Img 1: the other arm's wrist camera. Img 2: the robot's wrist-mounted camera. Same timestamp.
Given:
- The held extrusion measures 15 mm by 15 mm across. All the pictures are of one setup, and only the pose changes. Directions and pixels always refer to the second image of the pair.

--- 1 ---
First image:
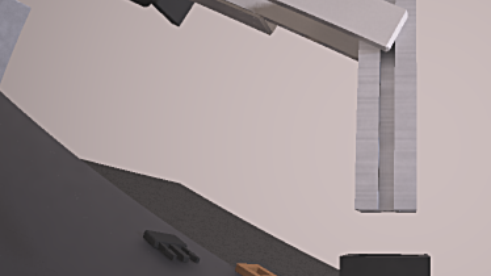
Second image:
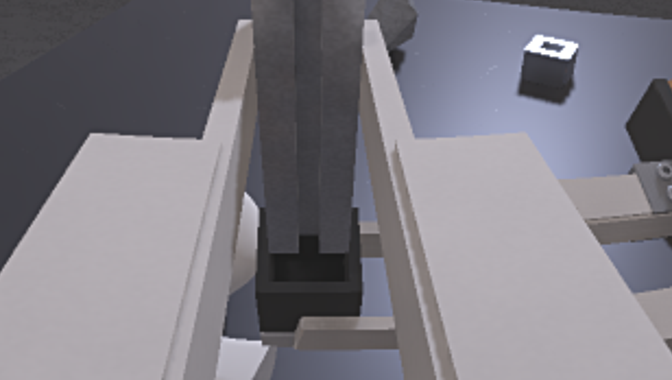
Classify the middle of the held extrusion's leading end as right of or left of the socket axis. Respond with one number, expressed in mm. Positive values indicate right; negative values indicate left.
0
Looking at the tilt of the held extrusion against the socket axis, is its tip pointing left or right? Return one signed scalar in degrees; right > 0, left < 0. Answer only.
0
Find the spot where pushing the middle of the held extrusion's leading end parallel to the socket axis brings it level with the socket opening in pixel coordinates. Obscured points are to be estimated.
(308, 248)

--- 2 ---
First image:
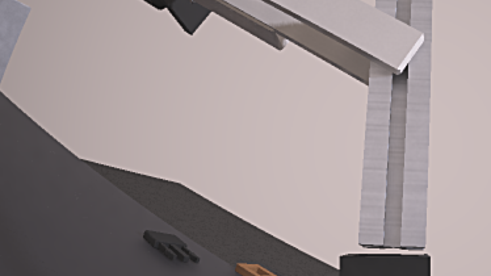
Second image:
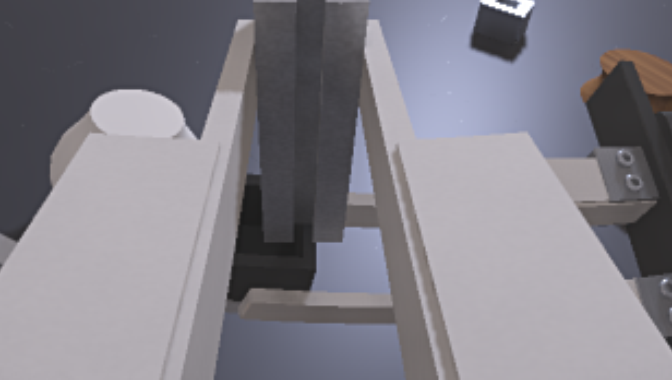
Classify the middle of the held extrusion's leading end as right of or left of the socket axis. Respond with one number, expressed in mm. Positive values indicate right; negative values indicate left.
+7
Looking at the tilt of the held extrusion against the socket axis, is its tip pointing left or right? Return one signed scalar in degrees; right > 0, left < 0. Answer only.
+5
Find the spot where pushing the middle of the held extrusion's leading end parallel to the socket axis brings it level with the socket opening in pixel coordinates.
(302, 214)

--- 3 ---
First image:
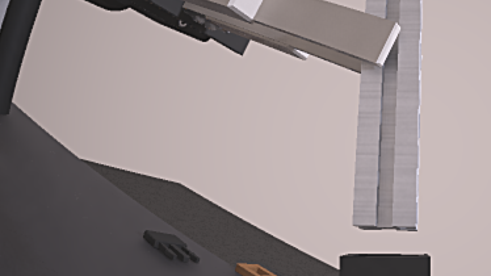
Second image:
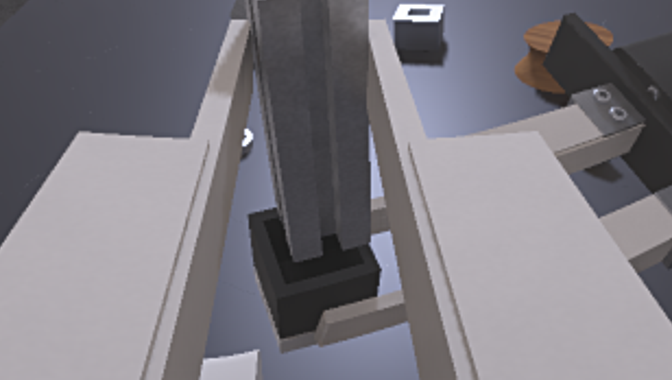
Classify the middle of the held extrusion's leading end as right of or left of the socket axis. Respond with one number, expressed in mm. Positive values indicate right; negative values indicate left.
+2
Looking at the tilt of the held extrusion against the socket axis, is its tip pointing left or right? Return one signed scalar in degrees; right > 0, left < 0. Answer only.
+3
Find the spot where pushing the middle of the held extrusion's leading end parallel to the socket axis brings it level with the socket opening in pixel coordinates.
(321, 239)

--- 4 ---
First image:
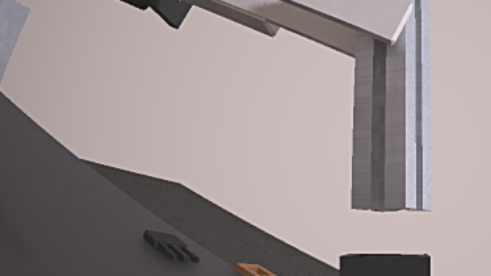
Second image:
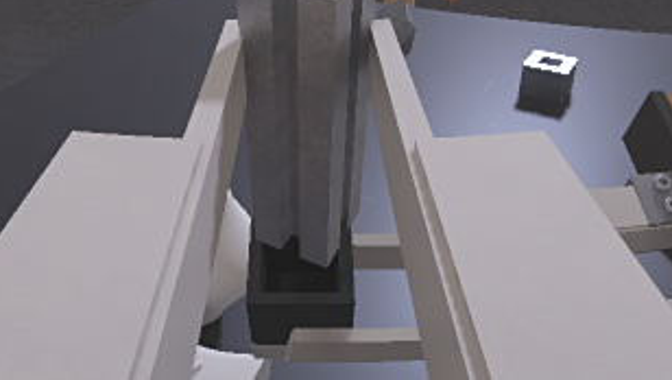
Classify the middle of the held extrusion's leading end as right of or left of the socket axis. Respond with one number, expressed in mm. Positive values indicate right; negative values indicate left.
+2
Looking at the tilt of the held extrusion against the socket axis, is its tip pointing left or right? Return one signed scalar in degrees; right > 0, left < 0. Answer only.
0
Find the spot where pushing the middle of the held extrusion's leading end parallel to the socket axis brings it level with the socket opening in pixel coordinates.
(308, 254)

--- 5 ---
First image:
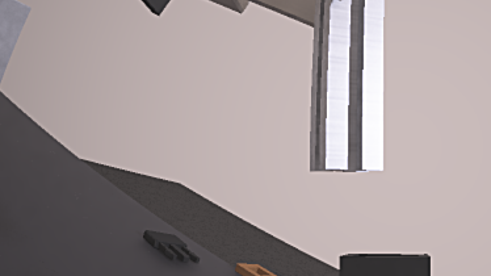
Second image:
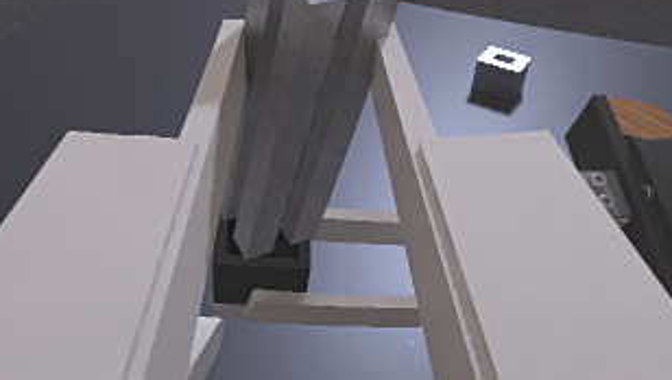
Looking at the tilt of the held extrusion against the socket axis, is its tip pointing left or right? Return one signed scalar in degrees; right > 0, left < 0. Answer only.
-6
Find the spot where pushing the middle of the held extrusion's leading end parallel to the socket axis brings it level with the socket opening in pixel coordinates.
(260, 268)
